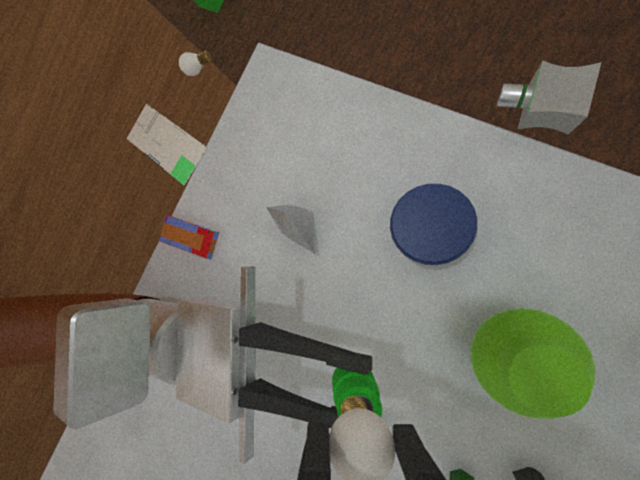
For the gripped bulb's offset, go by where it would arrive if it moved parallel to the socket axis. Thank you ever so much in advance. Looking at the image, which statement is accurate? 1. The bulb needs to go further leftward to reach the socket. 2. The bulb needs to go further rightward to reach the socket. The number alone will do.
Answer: 2
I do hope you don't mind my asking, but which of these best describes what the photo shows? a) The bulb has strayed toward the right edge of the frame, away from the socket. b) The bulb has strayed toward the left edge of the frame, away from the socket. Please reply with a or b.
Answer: b
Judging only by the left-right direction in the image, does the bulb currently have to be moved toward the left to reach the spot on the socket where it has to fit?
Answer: No
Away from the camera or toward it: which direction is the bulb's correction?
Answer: Away from the camera.
